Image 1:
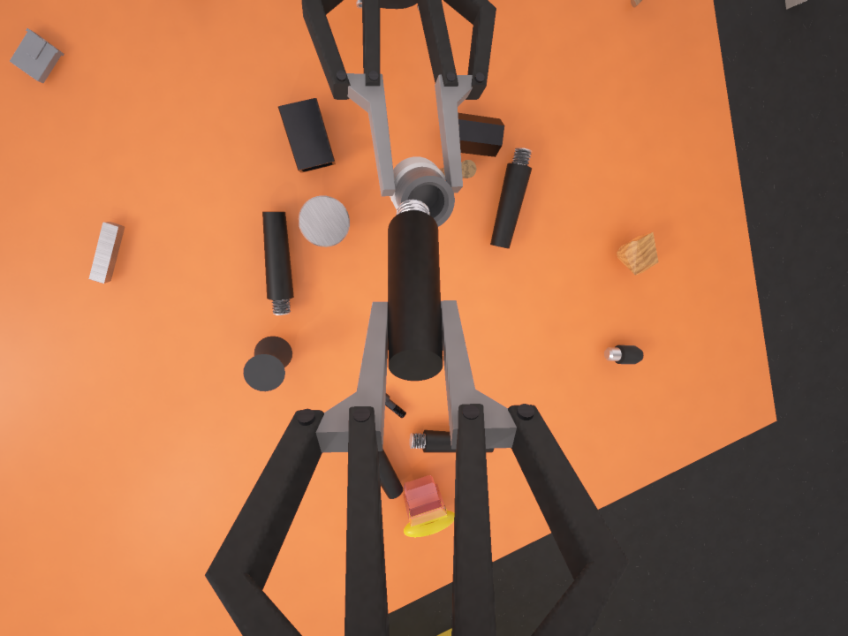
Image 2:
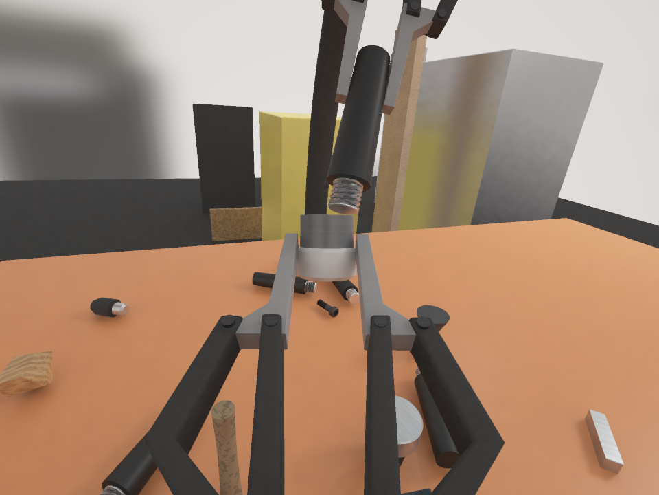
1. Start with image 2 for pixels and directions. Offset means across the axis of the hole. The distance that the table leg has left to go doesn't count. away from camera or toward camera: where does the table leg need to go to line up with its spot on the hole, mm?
toward camera, 3.3 mm
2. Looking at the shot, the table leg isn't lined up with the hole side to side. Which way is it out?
Right
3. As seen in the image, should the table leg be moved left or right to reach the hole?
Left
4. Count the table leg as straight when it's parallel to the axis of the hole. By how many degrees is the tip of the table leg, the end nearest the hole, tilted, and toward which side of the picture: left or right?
10° to the left
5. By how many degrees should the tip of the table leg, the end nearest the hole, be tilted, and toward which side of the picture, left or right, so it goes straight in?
10° to the right
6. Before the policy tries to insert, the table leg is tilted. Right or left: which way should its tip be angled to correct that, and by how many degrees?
Right, 10 degrees
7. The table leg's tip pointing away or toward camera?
toward
